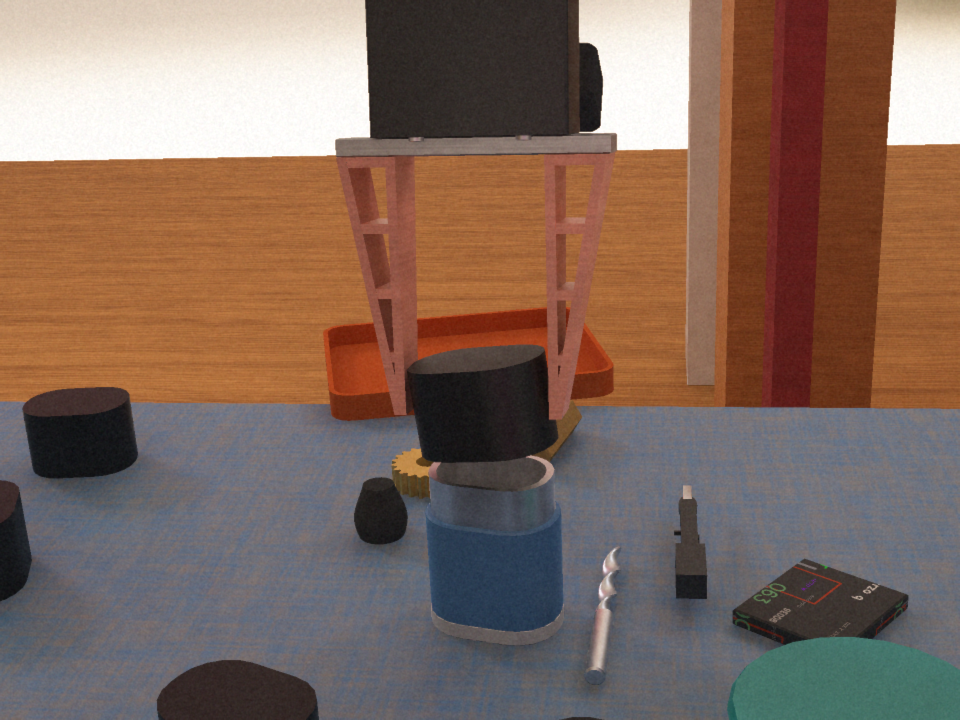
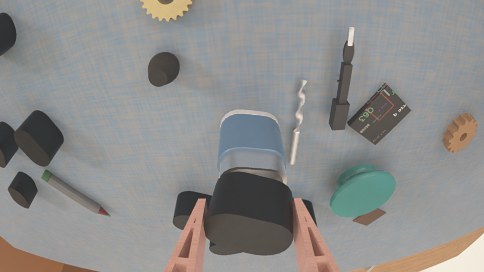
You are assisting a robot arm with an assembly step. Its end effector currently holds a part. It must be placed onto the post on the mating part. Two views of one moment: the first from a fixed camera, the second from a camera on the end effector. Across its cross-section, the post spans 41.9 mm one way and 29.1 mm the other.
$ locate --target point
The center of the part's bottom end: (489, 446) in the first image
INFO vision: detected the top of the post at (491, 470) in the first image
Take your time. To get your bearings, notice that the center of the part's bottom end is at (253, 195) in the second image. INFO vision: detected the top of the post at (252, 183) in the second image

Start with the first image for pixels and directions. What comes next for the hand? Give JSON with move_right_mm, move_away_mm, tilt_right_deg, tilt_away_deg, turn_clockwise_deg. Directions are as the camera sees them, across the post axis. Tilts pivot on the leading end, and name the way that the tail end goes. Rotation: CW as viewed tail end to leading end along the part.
{"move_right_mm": 0.1, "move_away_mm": -0.1, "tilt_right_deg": 7, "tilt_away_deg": -8, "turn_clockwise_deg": -5}
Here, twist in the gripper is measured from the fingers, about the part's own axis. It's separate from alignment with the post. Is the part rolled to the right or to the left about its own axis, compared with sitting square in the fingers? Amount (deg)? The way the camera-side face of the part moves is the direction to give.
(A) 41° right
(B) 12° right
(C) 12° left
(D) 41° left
C
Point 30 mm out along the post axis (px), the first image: (487, 386)
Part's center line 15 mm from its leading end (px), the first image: (482, 402)
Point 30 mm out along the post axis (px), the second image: (255, 226)
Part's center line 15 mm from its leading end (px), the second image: (250, 214)
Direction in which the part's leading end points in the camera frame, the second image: [0.13, -0.55, 0.83]
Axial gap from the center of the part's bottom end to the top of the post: 9 mm
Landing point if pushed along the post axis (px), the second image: (252, 183)
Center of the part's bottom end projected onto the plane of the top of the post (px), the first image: (490, 470)
